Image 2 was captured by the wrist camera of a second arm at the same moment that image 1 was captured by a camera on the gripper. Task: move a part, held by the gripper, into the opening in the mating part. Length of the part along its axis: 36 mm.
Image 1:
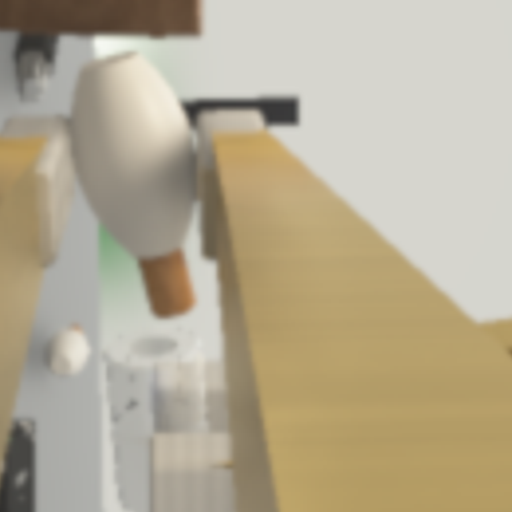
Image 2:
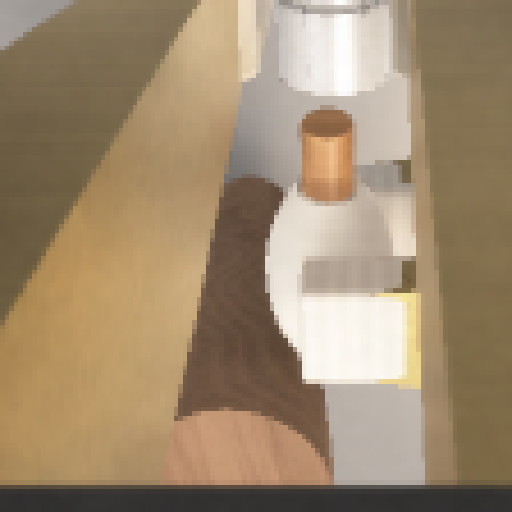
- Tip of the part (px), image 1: x=174, y=308
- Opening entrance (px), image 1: x=152, y=346
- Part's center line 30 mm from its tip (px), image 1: x=121, y=105
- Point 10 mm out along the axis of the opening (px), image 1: x=146, y=279
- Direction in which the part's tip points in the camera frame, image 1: [0.23, 0.95, 0.21]
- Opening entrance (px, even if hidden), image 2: x=335, y=73
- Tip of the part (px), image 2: x=327, y=123
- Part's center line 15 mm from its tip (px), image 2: x=329, y=221
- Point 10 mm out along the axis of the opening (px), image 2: x=337, y=147
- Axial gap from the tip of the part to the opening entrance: 4.9 mm
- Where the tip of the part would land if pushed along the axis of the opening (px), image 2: x=326, y=85
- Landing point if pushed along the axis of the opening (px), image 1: x=176, y=341

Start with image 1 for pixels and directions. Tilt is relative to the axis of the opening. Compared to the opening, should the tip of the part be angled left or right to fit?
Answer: Left.

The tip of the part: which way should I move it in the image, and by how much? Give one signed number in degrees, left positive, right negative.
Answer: 9°

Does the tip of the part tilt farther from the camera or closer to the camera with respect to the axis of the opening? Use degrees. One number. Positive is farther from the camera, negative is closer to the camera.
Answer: -1

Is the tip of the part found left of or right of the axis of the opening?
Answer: Right

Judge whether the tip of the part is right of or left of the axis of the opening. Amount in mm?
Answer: Right, 3.5 mm
